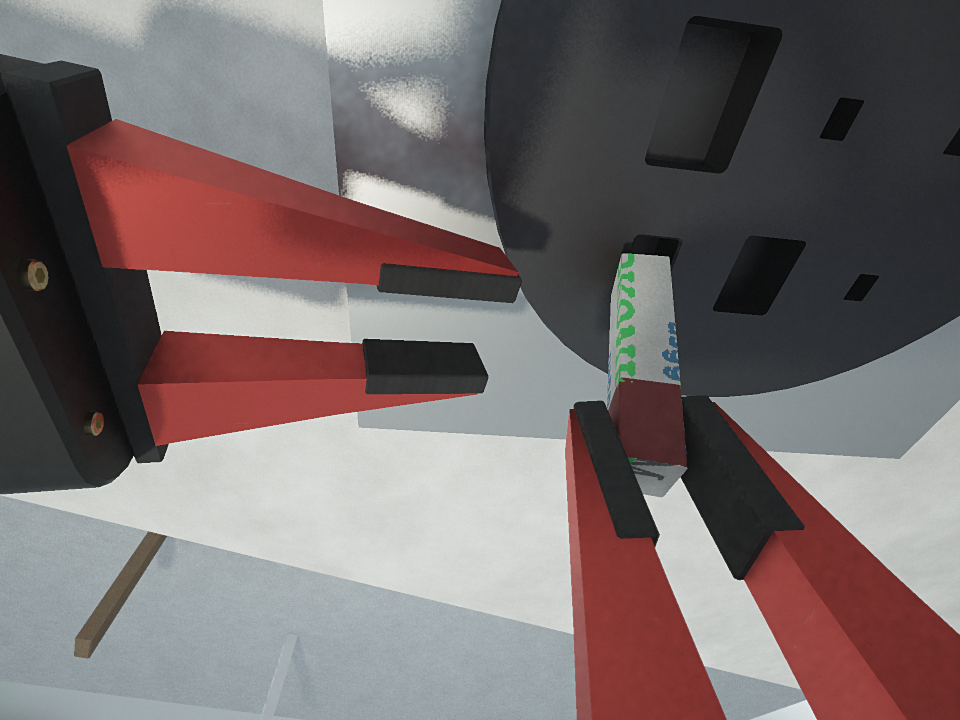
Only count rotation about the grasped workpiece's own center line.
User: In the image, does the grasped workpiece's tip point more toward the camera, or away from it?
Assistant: away
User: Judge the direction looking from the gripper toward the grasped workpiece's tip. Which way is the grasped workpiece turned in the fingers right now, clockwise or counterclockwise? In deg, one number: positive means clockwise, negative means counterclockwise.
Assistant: -2
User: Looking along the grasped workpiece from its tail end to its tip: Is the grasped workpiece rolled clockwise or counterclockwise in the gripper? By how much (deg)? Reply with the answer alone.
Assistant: counterclockwise, 2°
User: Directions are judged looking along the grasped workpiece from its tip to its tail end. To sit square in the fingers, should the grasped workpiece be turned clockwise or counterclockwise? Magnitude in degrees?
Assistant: counterclockwise, 2°
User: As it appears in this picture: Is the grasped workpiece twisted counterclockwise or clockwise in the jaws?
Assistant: counterclockwise
